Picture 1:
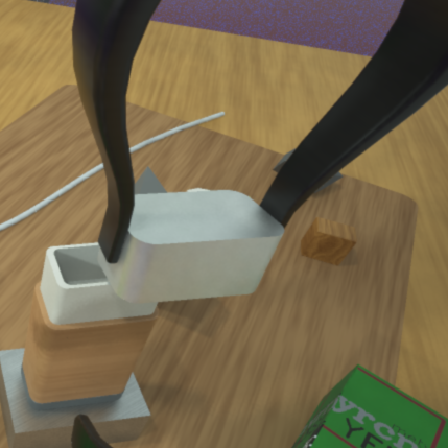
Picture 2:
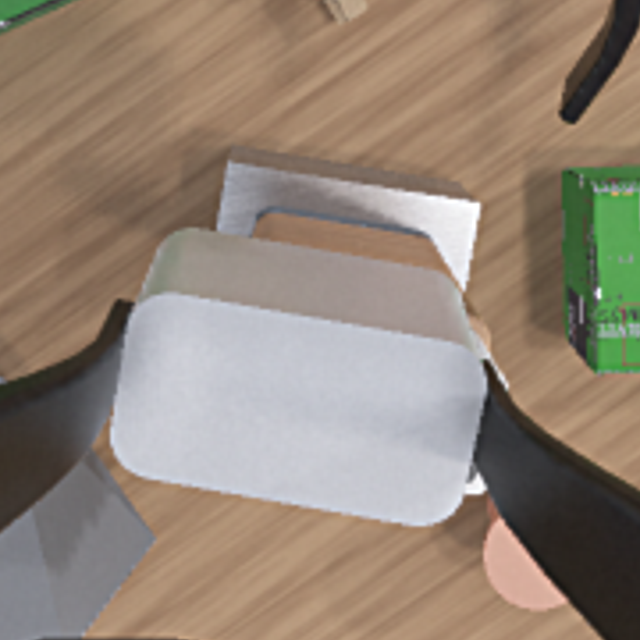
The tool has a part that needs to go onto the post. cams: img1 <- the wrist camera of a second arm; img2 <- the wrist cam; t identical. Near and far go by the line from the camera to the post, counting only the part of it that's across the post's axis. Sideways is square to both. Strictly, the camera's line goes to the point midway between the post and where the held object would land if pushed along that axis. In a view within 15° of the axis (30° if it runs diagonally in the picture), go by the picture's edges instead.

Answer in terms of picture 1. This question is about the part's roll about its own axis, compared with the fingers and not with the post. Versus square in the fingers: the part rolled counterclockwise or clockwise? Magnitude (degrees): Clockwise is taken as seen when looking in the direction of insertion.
0 degrees
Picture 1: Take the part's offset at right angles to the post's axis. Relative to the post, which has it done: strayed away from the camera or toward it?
toward
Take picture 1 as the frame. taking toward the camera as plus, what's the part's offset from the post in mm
+3.8 mm
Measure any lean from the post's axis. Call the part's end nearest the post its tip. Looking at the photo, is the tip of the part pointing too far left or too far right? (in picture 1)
It's pointing too far right.
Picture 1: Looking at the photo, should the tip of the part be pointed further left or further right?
It should be pointed further left.
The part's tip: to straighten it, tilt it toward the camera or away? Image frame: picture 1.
Away, by 7°.
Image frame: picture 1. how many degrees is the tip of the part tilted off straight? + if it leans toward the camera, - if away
+7°
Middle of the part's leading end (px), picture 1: (174, 272)
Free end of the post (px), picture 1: (107, 262)
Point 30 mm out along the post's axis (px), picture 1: (125, 203)
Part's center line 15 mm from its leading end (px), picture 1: (186, 237)
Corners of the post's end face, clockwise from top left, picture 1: (44, 247), (149, 238), (172, 278), (59, 289)
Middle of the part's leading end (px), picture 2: (300, 328)
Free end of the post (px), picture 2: (375, 416)
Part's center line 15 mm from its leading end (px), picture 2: (297, 376)
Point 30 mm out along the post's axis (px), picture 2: (398, 507)
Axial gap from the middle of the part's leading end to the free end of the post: 10.5 mm
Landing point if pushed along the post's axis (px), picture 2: (298, 307)
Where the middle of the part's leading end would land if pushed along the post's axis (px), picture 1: (165, 291)
